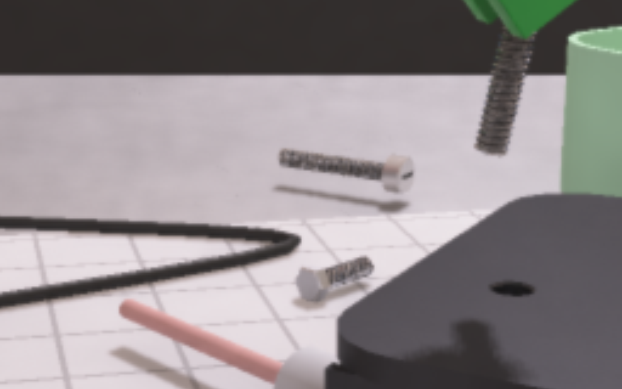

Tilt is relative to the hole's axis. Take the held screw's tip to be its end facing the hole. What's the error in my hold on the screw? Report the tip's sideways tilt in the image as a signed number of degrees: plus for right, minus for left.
-10°
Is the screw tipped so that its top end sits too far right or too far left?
right
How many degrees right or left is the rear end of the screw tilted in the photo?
10° right.
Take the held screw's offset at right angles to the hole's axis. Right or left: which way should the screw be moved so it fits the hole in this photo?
right
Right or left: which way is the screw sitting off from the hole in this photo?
left
